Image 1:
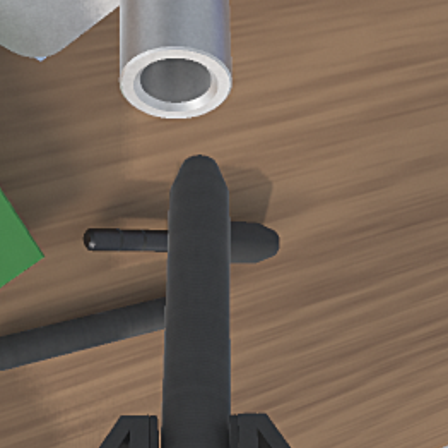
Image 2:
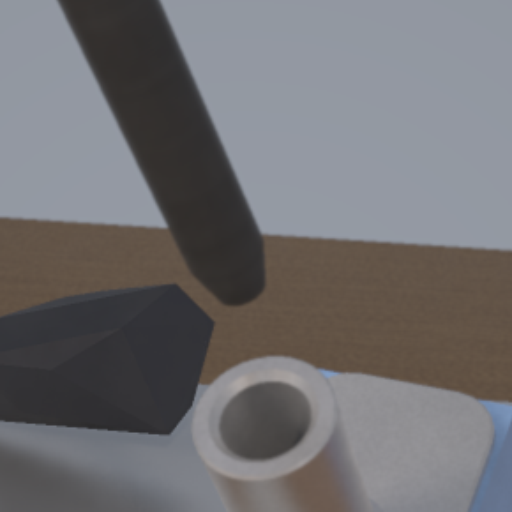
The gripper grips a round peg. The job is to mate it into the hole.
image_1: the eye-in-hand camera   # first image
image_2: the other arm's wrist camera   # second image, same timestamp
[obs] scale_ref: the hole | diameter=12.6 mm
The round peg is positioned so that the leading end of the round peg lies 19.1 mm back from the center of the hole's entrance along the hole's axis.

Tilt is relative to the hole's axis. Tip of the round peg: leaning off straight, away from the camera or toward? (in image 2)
Toward

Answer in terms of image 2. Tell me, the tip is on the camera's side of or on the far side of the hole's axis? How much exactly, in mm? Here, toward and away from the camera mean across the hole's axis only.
far side, 4.5 mm

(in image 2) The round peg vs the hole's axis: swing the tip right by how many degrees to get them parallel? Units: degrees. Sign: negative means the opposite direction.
-3

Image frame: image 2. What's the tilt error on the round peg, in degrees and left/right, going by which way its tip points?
3° right
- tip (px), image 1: (199, 168)
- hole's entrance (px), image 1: (175, 86)
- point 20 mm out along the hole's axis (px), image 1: (177, 187)
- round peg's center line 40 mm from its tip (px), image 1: (196, 372)
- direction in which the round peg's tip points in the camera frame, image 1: [0.00, -0.86, 0.51]
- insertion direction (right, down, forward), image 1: [-0.02, -0.95, 0.30]
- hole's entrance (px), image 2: (263, 415)
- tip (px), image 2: (242, 289)
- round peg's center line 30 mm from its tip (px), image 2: (146, 82)
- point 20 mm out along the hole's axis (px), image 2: (225, 321)
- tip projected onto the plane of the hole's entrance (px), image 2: (276, 380)
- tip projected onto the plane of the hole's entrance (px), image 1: (197, 70)

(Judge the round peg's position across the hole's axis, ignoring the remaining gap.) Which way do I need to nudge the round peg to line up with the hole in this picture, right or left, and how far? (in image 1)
Left, 3.8 mm

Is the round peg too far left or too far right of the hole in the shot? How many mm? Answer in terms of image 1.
Right, 3.8 mm
